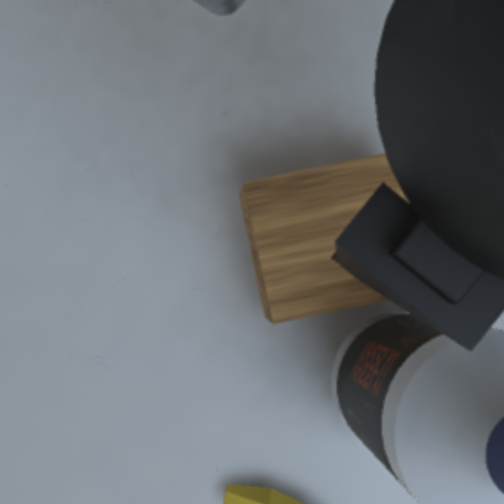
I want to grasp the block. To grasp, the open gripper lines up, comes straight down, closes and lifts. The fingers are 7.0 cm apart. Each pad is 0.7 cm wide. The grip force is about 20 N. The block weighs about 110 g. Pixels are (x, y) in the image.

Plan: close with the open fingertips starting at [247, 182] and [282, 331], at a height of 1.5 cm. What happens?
It's held firmly, and lifts cleanly.
